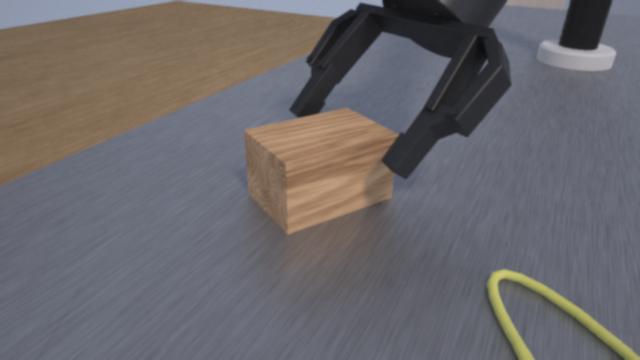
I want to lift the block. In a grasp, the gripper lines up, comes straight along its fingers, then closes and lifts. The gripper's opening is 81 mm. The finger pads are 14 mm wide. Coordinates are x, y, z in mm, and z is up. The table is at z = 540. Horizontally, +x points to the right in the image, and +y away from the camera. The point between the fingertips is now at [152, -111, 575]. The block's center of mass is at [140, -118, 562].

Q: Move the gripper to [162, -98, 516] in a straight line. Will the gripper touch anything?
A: Yes
